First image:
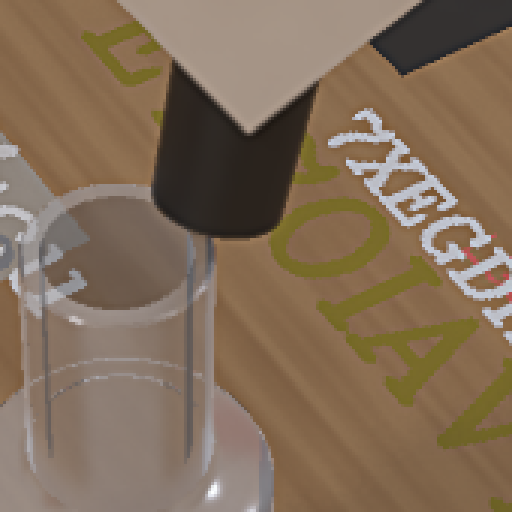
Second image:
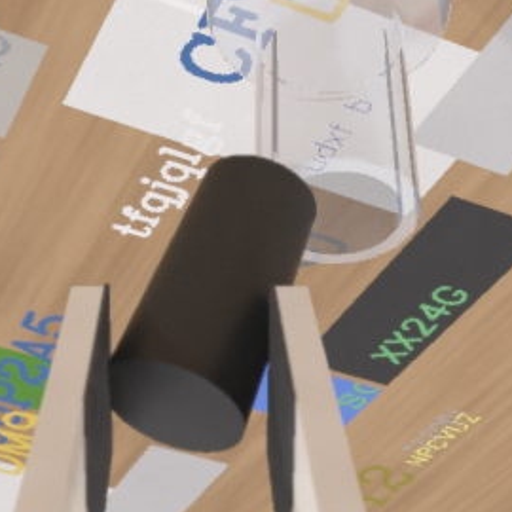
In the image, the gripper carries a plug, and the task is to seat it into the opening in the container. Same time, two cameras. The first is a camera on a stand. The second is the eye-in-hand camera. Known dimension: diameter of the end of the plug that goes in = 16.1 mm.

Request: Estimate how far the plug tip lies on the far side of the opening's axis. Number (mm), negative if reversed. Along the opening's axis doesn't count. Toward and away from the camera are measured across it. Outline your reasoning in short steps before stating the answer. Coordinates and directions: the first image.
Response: The first image: tip at [217, 201], opening at [116, 252]
The second image: tip at [259, 197], opening at [337, 214]
Let g be the gap along the axis, d the offset away from the first image's camera, and s the offset to the right in the first image
s ≈ 11.1 mm
In the first image it looks 5.5 mm out along the axis: 0.67 g + 0.74 d - 0.02 s = 5.5
In the second image it looks -9.7 mm across the axis (right is positive): -0.89 d - 0.46 s = -9.7
Solving: g = 2.8 mm, d = 5.2 mm
Answer: 5.2

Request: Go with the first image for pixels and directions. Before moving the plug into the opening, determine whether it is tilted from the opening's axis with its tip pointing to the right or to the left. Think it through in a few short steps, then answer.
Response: Tip at [217, 201]
10 mm back along its center line: [233, 124]
If it were straight, that would be at [218, 137]
The difference has a component of 16.0 px to the right
At about 9.22 px/mm, that's 16.0 / 9.22 = 1.7 mm
Its tail end leans asin(1.7 / 10) = 10° that way, so its tip points to the left
Answer: left

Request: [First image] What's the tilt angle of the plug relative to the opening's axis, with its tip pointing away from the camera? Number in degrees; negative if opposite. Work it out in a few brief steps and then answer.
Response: If it were straight, the plug would be seen about 43° from end-on
It's seen about 58° from end-on
Its tail end leans 58 - 43 = 15° further from the camera, so its tip points nearer to the camera
Answer: -15
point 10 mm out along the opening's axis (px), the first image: [115, 189]
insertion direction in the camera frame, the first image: [-0.03, 0.65, 0.76]
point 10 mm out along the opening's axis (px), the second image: [340, 275]
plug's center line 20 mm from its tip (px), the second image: [208, 319]
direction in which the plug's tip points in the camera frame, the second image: [0.33, -0.71, 0.62]
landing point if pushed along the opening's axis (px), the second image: [259, 180]
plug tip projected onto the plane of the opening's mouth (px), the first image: [216, 218]
